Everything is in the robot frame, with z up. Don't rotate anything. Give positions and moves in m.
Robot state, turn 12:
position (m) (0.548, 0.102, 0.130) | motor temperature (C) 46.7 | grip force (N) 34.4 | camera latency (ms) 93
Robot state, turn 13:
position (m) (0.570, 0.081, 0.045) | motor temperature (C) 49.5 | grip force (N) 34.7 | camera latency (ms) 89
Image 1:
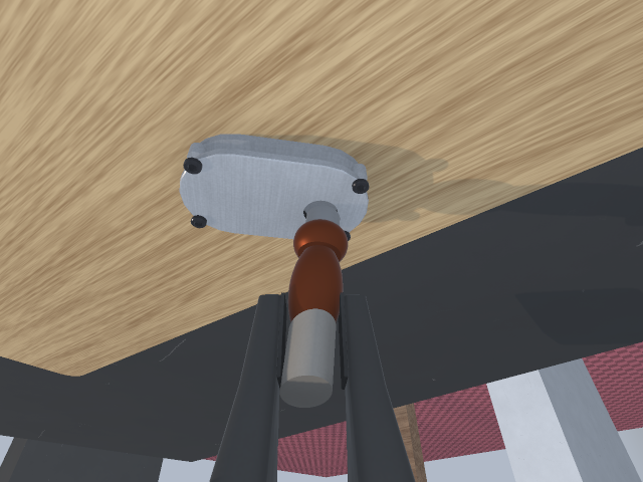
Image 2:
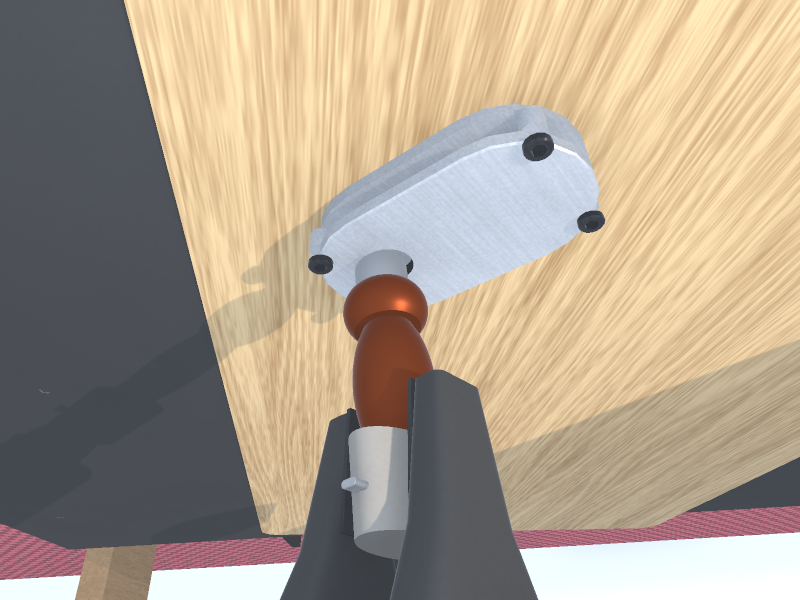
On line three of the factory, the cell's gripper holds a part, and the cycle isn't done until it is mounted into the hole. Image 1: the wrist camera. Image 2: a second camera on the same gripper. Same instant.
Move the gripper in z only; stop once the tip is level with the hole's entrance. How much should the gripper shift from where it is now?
(0.000, 0.000, -0.001)
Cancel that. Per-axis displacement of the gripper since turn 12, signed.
(0.022, -0.021, -0.085)
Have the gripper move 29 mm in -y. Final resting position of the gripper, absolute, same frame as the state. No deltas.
(0.570, 0.052, 0.045)
